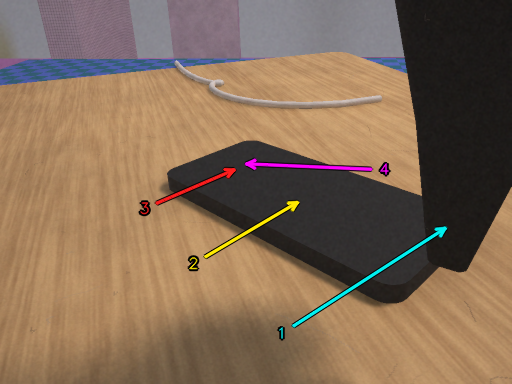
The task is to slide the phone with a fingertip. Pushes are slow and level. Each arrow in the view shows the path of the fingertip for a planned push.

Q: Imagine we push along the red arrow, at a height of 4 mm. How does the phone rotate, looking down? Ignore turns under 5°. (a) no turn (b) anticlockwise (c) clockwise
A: c
